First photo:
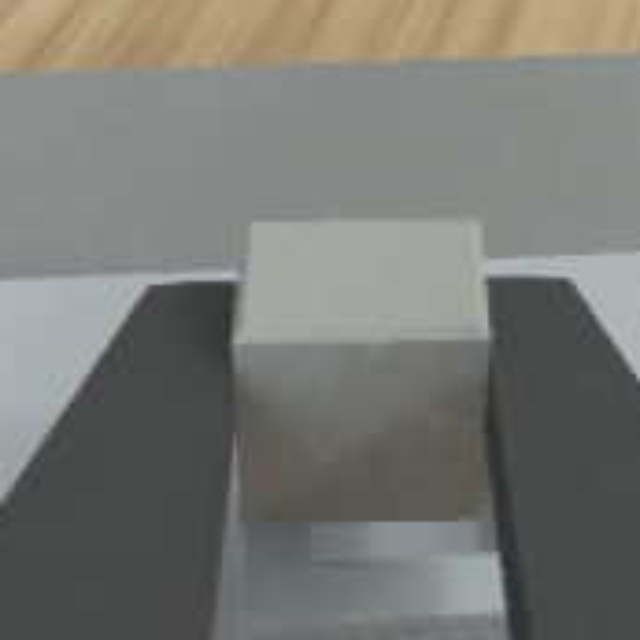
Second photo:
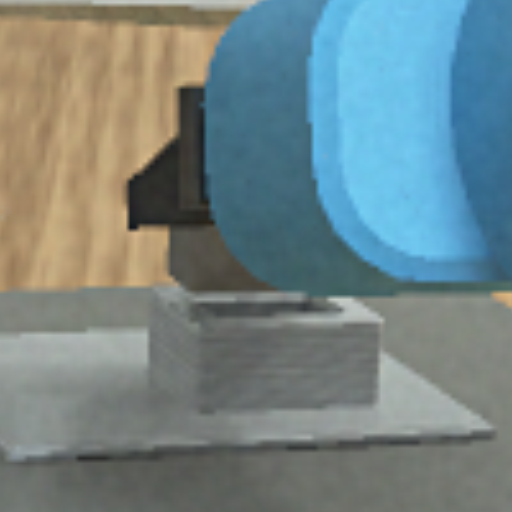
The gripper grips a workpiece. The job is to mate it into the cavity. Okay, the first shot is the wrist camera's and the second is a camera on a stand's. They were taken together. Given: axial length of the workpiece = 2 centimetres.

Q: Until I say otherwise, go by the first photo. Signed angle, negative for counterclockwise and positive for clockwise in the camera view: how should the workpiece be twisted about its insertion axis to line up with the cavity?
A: -2°

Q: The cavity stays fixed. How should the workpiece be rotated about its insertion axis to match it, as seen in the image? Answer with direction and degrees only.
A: counterclockwise 2 degrees

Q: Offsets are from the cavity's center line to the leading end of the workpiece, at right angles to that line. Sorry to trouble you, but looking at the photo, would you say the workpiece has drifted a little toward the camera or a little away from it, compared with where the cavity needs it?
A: toward

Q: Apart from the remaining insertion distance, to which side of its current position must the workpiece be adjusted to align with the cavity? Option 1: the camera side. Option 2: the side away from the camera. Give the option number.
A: 2

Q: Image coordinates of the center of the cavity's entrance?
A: [424, 478]

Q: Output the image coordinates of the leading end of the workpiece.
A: [359, 462]

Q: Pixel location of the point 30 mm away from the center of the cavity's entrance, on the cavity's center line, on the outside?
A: [433, 192]

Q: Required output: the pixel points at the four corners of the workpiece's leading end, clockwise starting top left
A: [257, 410], [460, 407], [467, 518], [249, 522]

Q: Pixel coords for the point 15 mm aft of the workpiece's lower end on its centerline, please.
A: [361, 324]

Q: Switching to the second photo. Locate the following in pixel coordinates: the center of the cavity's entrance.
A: [266, 303]

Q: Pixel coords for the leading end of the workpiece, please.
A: [236, 285]

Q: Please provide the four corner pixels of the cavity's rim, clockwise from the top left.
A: [193, 295], [309, 291], [340, 311], [222, 316]

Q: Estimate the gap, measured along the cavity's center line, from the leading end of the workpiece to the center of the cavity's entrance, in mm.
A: 3.0

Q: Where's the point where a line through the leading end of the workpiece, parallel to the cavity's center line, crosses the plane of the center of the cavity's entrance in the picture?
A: [234, 305]

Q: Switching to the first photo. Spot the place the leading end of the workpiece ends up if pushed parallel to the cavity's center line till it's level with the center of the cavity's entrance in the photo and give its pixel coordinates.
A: [359, 488]

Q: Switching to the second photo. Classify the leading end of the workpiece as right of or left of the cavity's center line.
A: left

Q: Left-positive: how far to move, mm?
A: -4.5 mm
